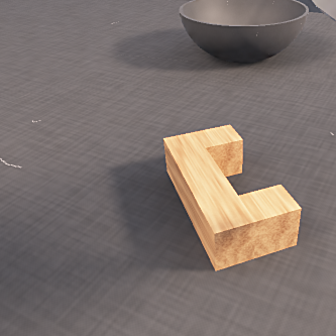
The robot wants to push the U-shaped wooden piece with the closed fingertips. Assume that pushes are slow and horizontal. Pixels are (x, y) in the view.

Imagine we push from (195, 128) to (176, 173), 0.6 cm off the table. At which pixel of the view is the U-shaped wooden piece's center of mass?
(216, 188)

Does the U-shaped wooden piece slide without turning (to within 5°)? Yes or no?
No
